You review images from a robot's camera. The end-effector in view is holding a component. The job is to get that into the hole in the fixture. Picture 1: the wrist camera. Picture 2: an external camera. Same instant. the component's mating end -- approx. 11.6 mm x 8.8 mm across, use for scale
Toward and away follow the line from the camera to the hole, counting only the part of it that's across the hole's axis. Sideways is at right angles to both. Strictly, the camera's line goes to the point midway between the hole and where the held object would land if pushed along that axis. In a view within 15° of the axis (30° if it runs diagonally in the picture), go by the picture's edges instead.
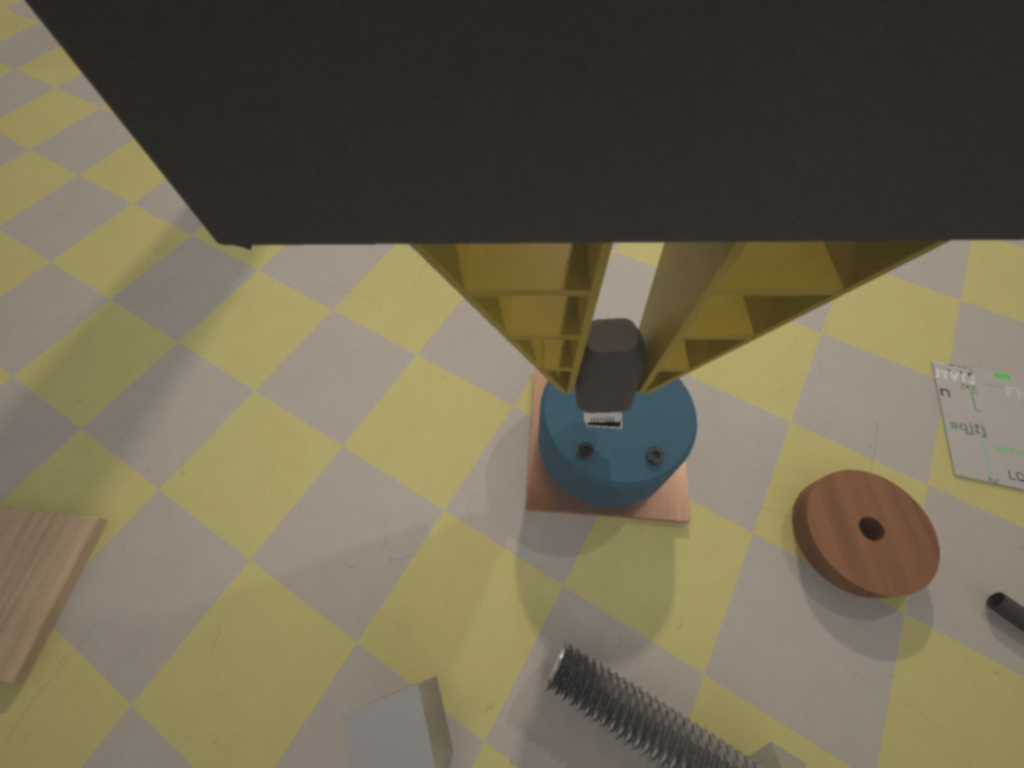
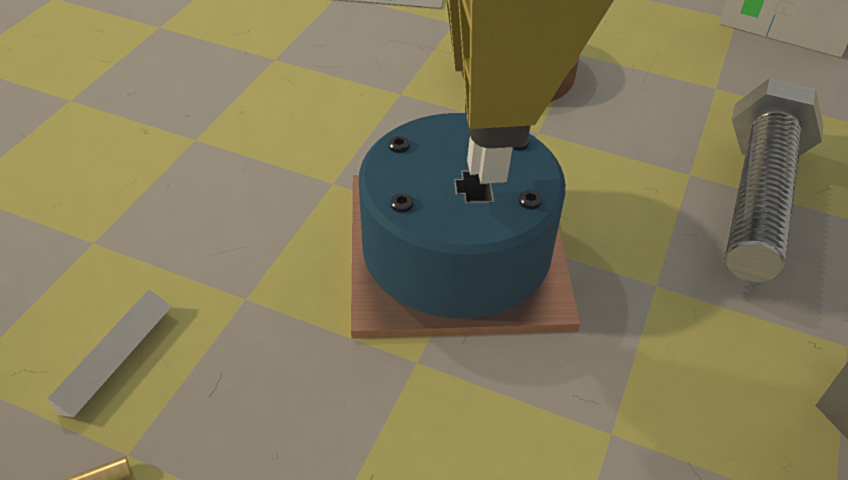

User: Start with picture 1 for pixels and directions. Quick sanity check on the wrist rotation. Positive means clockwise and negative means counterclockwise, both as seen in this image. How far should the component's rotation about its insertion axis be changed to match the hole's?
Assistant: 4°
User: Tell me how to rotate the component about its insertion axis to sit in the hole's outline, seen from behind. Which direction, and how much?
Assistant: Clockwise, 4 degrees
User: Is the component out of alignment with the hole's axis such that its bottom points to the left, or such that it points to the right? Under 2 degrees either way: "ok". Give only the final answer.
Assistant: Right
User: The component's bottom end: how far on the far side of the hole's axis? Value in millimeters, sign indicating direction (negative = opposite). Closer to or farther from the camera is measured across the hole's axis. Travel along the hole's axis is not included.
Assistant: -3.0
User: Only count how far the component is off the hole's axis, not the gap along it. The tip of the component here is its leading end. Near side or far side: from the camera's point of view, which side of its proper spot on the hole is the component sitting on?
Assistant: Near side
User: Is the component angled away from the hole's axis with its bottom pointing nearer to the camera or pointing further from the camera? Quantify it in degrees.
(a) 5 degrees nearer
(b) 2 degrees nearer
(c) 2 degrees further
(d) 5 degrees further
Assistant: c
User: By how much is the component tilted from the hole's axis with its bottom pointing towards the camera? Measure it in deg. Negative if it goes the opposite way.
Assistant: -2
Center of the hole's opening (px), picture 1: (603, 417)
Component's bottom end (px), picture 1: (601, 413)
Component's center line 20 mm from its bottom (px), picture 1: (604, 385)
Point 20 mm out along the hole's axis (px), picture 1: (613, 391)
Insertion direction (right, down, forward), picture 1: [0.03, 0.48, 0.88]
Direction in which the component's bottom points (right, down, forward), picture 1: [0.12, 0.47, 0.87]
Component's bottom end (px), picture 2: (489, 166)
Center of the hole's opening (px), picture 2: (477, 186)
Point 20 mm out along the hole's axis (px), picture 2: (482, 126)
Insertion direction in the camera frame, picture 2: [-0.02, 0.67, 0.74]
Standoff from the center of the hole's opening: 8.7 mm
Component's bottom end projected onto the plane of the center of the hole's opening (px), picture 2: (487, 191)
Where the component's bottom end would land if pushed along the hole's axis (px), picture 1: (597, 423)
